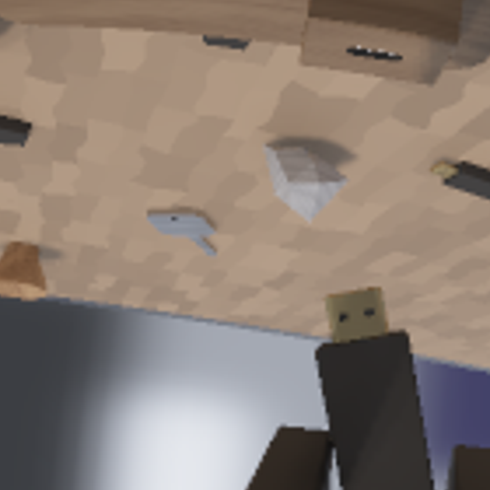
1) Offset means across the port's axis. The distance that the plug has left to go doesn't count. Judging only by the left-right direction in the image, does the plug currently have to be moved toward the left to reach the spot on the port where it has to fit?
Yes
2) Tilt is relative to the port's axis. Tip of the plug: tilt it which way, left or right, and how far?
17° to the right
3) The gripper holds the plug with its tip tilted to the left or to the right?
The tip is tilted to the left.
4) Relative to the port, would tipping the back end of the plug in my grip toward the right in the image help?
No
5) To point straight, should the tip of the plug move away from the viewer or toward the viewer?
away
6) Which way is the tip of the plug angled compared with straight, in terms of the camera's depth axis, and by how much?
Toward the camera, 16°
